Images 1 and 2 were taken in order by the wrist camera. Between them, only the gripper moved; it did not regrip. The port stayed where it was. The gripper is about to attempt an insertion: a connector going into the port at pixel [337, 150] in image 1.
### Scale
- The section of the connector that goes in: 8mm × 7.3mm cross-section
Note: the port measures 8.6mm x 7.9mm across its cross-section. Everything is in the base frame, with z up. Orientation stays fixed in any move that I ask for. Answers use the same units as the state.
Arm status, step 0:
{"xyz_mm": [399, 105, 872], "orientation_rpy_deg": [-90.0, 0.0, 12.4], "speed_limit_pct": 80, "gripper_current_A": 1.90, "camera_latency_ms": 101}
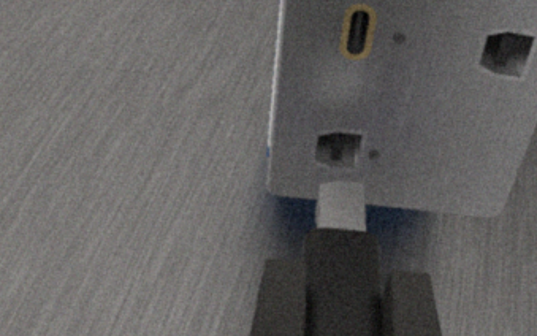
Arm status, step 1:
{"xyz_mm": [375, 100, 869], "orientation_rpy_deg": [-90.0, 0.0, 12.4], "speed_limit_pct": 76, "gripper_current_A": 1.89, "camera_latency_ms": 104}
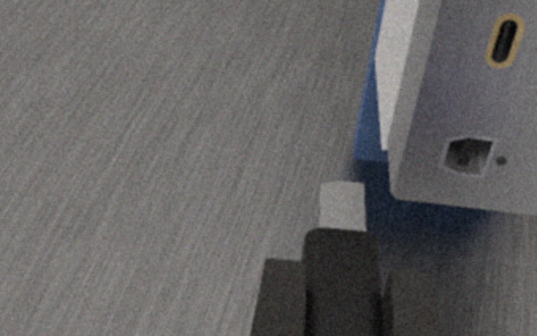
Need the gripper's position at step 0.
[399, 105, 872]
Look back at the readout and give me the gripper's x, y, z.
[375, 100, 869]
